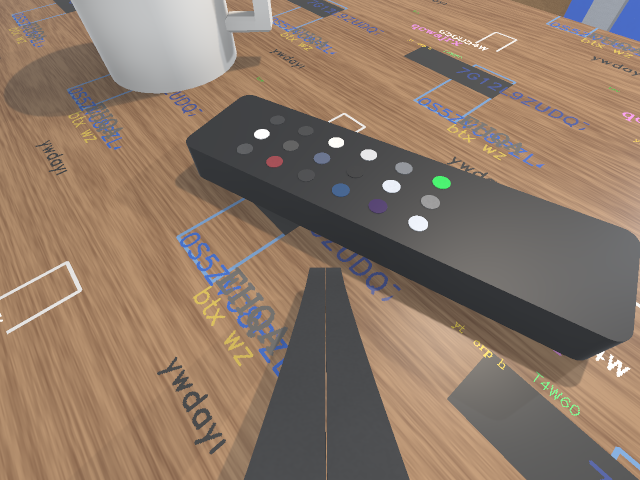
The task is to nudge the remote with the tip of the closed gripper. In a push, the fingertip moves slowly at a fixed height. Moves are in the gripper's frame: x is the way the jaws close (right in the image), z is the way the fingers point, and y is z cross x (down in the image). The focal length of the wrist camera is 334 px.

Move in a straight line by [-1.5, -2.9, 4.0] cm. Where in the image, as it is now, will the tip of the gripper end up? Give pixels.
[291, 179]

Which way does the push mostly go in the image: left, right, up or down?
up

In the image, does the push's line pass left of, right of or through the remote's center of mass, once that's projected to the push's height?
Left of it

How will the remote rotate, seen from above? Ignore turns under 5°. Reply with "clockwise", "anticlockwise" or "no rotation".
clockwise
